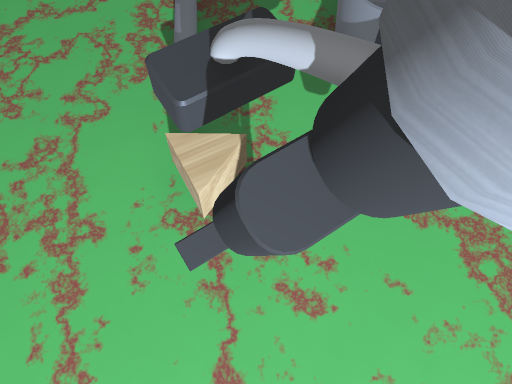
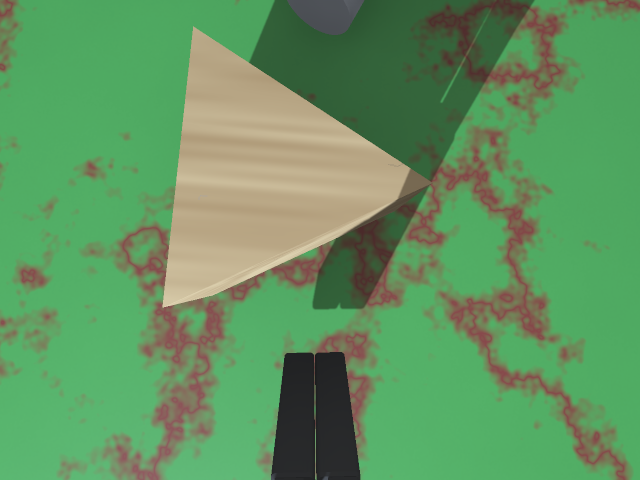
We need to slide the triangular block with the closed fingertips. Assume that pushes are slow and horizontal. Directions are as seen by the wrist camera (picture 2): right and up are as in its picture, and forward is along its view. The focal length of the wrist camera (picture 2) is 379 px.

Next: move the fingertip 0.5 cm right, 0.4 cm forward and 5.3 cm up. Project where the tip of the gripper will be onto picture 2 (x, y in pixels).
(332, 164)

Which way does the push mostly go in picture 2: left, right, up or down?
up

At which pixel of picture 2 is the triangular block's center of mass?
(273, 189)

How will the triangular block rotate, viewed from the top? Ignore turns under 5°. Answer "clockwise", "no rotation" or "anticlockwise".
anticlockwise
